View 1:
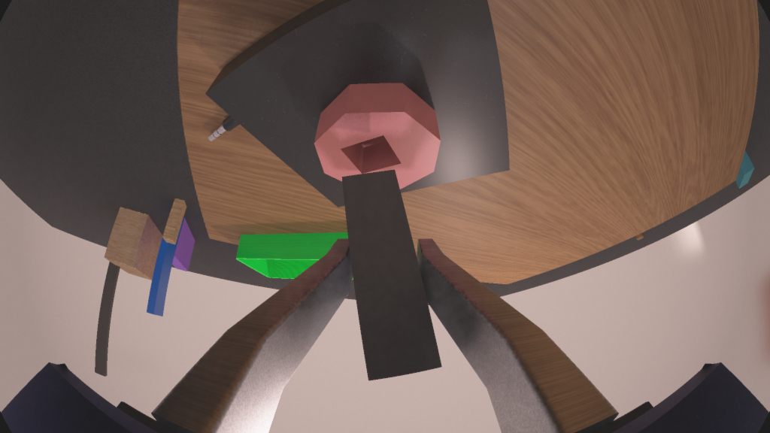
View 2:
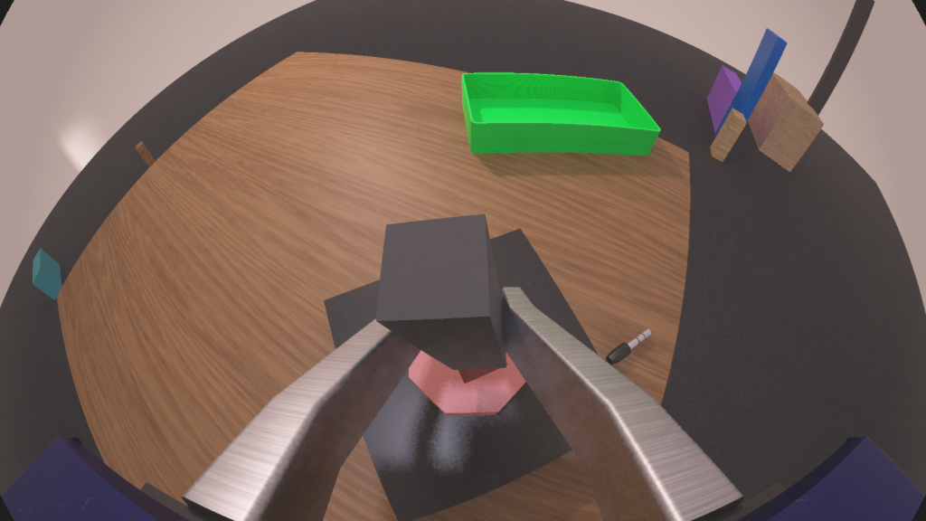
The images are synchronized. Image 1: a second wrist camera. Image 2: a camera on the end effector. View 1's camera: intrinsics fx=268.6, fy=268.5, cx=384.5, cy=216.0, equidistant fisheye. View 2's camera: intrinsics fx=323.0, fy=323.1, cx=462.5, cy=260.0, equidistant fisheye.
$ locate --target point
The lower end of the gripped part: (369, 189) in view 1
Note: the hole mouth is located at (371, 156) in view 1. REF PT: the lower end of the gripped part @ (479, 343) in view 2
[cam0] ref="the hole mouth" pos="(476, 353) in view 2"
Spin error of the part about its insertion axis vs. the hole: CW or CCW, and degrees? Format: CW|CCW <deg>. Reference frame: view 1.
CW 24
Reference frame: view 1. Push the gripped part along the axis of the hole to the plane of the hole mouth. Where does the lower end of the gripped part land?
(371, 155)
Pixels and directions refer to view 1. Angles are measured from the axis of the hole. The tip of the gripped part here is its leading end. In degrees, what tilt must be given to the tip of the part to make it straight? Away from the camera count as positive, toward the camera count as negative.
-6°
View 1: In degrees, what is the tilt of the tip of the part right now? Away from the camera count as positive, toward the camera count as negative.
+6°
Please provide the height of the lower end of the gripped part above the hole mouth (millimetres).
25 mm
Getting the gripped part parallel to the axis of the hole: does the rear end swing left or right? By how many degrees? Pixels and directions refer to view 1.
Left, 9°
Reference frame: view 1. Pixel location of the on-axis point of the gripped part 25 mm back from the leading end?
(376, 227)
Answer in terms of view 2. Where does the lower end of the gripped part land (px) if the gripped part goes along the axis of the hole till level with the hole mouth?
(477, 355)
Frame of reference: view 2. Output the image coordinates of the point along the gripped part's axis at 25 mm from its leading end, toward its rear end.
(472, 332)
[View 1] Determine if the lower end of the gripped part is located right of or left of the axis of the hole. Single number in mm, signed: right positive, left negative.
0
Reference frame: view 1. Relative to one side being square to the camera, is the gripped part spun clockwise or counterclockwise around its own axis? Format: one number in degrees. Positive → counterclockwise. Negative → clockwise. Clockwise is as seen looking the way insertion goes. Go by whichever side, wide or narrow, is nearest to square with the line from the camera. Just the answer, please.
-3
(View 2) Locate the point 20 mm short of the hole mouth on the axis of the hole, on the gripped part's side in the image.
(477, 344)
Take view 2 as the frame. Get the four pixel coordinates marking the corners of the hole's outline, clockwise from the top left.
(445, 342), (487, 324), (507, 364), (464, 383)
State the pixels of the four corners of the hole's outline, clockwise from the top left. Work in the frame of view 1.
(340, 149), (383, 135), (401, 163), (362, 173)
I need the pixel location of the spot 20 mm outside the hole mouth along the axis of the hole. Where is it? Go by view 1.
(370, 183)
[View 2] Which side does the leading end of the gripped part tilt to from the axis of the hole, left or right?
Right
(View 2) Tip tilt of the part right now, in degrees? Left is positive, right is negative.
-9°
